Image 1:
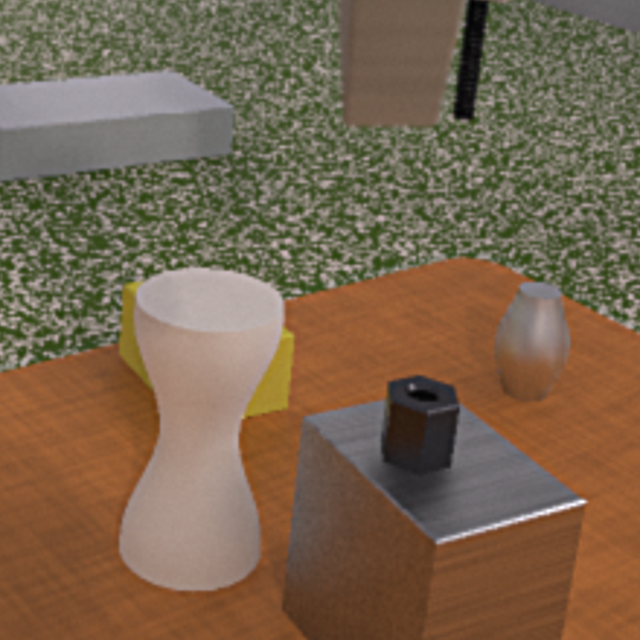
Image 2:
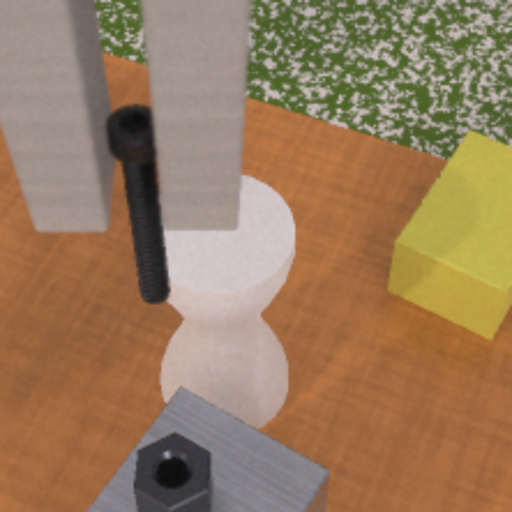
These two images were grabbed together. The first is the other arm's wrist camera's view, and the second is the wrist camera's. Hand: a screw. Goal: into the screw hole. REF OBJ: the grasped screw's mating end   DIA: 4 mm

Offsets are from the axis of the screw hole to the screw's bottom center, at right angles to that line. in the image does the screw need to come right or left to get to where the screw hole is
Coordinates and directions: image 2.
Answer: left
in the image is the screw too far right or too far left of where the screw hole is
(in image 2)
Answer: too far right
